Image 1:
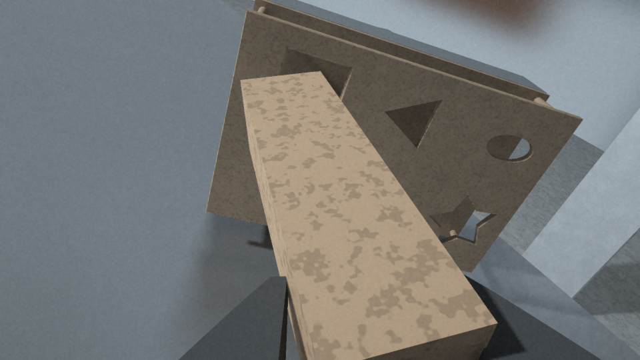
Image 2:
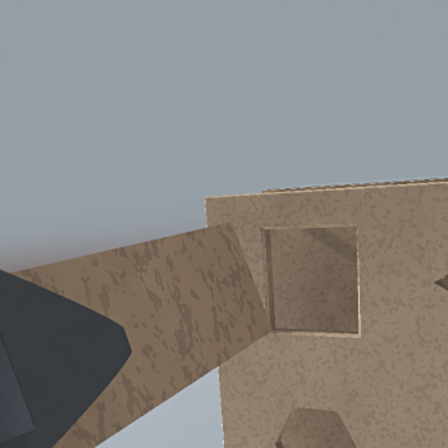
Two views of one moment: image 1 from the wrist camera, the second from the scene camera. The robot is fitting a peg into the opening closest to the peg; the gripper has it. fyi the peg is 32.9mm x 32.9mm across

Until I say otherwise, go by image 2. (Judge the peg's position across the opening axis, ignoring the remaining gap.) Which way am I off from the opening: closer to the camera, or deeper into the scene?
Deeper into the scene.
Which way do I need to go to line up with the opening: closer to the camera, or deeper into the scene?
Closer to the camera.
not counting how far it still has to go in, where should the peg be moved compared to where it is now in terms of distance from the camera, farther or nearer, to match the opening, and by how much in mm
nearer, 12 mm
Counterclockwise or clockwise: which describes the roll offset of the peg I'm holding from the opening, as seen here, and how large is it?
Counterclockwise, 19°.
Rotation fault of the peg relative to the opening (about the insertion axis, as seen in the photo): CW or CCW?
CCW
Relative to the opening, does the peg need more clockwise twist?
Yes.
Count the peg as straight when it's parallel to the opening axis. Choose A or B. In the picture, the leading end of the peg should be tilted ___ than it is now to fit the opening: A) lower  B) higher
A
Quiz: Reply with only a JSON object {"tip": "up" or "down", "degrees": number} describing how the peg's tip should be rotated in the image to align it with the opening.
{"tip": "down", "degrees": 3}
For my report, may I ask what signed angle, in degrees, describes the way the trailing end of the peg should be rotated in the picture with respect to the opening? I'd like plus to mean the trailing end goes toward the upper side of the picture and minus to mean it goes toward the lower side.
+3°
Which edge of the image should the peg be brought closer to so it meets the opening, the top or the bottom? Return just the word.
bottom
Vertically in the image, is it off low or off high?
High
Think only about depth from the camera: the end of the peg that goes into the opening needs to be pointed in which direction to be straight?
Toward the camera
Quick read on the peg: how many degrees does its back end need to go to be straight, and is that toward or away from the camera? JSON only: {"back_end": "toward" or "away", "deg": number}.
{"back_end": "away", "deg": 15}
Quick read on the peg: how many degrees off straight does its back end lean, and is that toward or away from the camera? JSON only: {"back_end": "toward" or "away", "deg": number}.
{"back_end": "toward", "deg": 15}
